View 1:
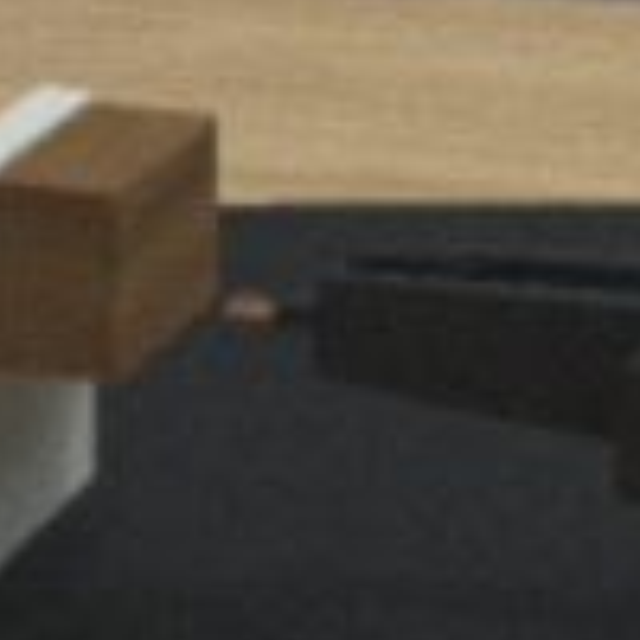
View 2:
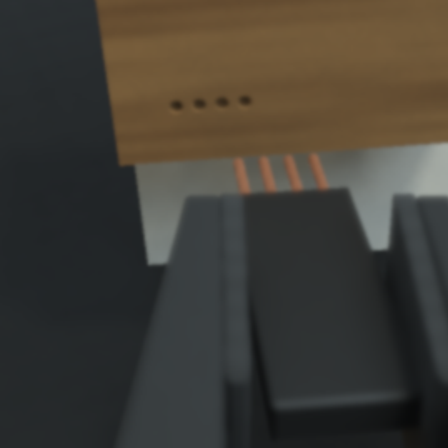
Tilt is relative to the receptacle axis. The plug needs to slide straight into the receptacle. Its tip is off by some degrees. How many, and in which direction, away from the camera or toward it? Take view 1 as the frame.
5 degrees, toward the camera.
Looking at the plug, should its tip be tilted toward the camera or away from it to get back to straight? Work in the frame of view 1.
away
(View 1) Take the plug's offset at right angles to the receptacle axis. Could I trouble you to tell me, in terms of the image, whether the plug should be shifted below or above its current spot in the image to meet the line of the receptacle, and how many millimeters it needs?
Below, 3 mm
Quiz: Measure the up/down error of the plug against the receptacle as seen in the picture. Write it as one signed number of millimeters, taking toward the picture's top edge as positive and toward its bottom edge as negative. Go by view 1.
+3 mm
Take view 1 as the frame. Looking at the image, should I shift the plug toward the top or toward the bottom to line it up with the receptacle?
Shift it toward the bottom of the image.
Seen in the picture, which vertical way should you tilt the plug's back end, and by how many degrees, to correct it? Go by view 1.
Down, 5°
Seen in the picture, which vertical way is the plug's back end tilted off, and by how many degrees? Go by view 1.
Up, 5°
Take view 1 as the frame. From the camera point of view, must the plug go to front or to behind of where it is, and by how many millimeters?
To front, 6 mm
